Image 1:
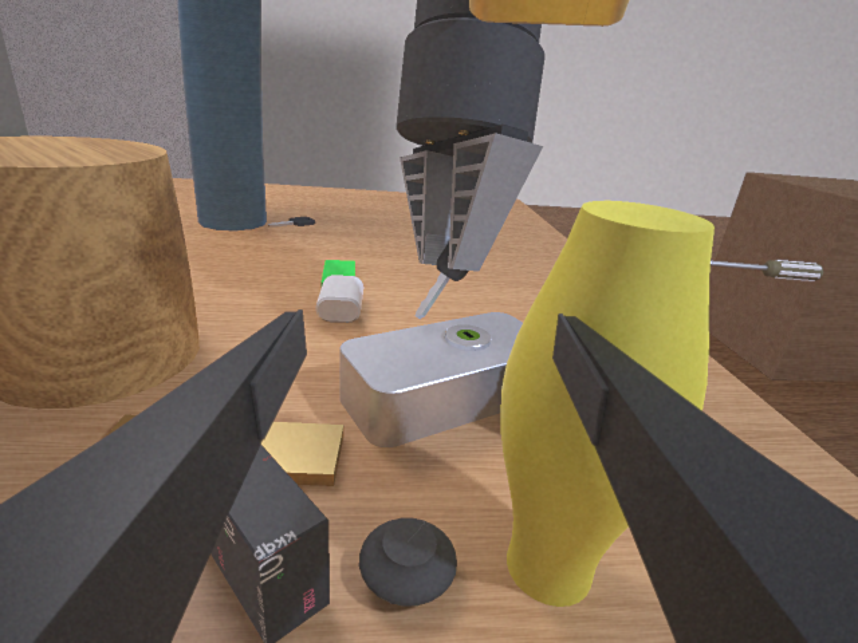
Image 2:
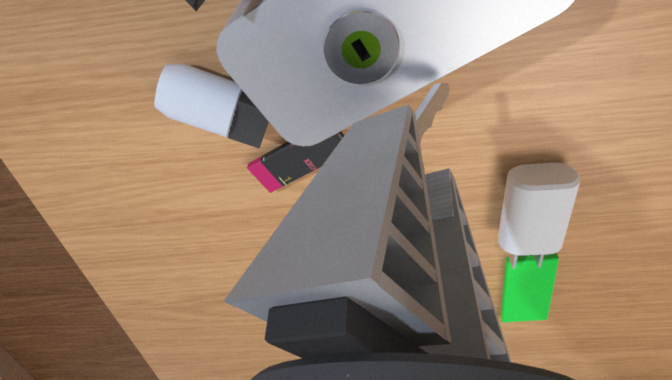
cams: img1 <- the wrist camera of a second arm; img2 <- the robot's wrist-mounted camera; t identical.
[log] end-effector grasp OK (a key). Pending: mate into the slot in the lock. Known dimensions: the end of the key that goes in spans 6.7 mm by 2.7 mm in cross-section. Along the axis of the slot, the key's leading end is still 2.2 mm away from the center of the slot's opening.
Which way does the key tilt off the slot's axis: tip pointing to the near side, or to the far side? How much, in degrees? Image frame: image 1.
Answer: 19.8° to the near side
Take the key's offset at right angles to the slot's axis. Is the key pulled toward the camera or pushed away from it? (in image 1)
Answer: pushed
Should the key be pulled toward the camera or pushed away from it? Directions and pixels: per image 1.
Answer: pulled
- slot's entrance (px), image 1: [468, 334]
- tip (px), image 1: [417, 317]
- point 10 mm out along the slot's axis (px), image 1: [470, 317]
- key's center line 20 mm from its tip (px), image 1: [437, 287]
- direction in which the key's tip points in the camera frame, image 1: [-0.56, 0.82, 0.11]
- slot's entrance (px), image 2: [361, 50]
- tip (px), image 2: [445, 86]
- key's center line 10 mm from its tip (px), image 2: [432, 105]
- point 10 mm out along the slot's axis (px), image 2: [361, 63]
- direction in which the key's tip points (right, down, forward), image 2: [0.51, -0.73, 0.45]
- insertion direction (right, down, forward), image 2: [0.04, -0.63, 0.78]
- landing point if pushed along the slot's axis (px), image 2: [444, 83]
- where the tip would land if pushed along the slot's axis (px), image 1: [417, 321]
